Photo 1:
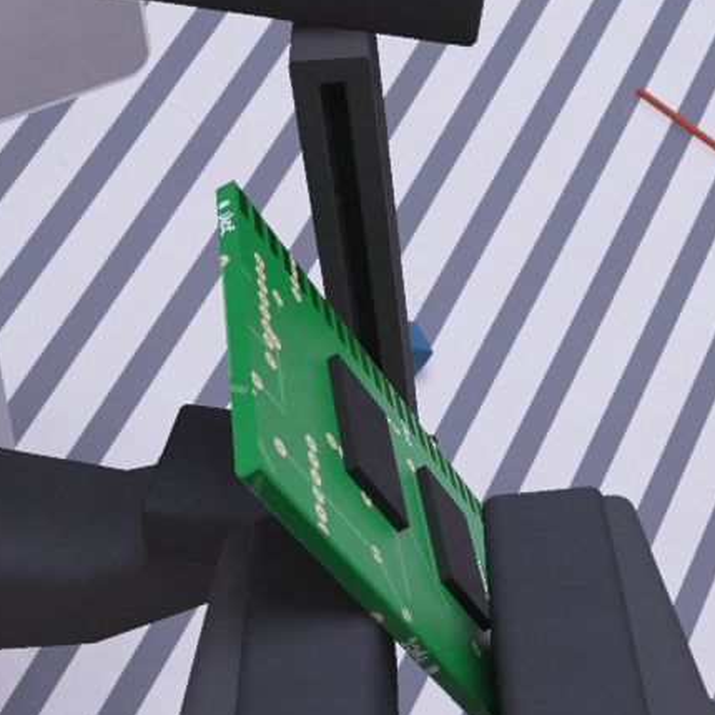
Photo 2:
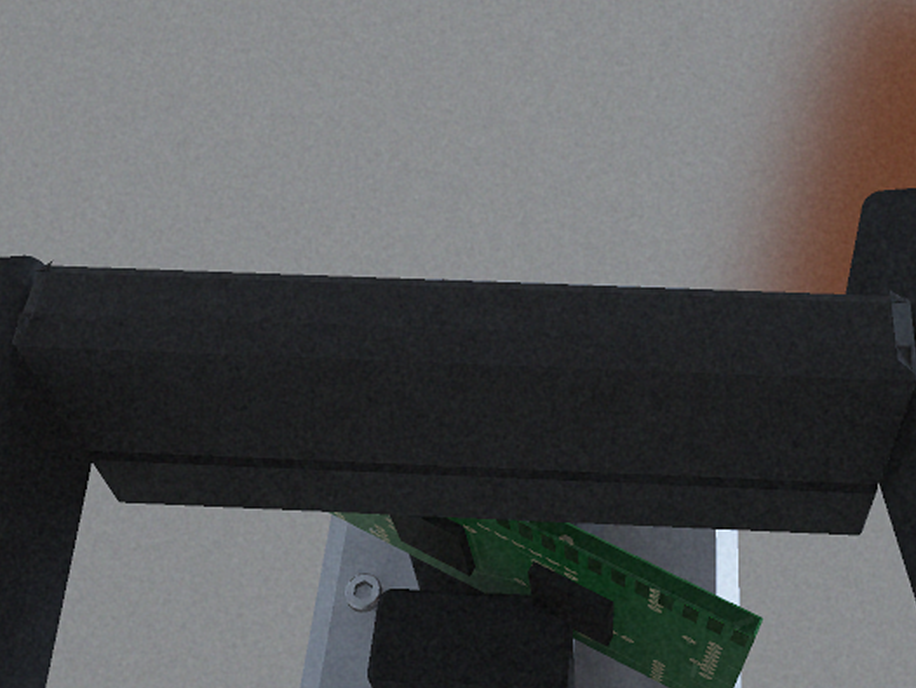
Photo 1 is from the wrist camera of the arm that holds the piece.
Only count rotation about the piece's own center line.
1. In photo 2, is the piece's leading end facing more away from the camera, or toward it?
Toward
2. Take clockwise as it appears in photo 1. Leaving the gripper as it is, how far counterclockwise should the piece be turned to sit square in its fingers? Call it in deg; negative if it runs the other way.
-23
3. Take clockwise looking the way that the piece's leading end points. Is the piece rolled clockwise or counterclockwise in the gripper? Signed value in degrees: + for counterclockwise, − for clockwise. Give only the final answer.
+23
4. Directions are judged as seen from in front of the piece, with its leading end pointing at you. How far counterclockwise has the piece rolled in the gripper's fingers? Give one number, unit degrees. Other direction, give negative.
-23
